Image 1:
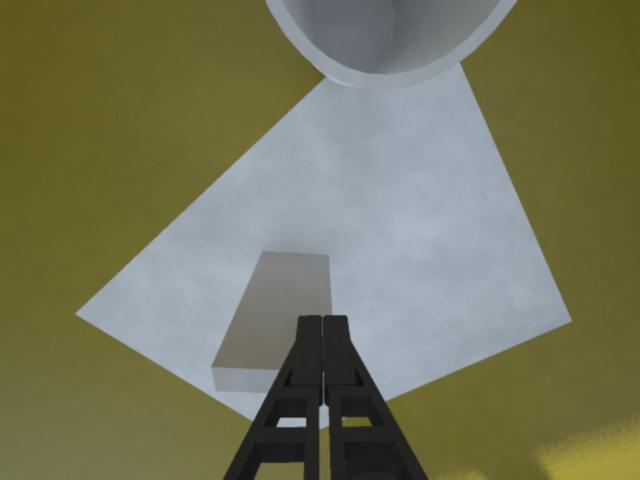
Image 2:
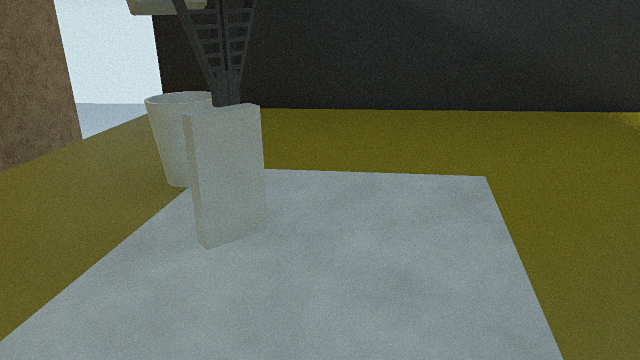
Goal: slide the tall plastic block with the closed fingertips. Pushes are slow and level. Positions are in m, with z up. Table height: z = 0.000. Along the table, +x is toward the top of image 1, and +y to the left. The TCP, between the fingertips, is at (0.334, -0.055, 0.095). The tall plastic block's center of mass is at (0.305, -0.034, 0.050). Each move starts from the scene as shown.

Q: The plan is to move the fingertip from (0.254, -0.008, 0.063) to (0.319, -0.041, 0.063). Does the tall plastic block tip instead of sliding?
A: Yes

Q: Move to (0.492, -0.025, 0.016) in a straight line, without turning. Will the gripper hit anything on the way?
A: Yes.

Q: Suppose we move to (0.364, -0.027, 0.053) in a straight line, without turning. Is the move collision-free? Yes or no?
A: Yes
